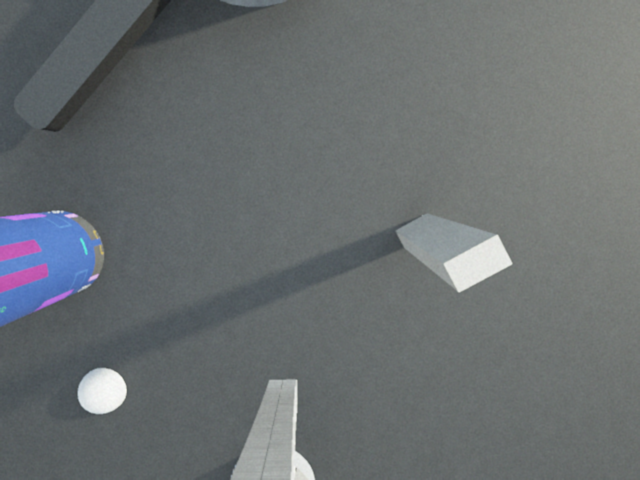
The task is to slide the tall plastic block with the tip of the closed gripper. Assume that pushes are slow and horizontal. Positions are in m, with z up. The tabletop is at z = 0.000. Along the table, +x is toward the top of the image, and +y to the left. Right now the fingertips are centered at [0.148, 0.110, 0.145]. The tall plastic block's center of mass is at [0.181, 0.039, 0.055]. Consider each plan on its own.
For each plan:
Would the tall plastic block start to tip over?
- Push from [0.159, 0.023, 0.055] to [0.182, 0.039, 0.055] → Yes
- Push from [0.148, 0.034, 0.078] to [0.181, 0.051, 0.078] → Yes
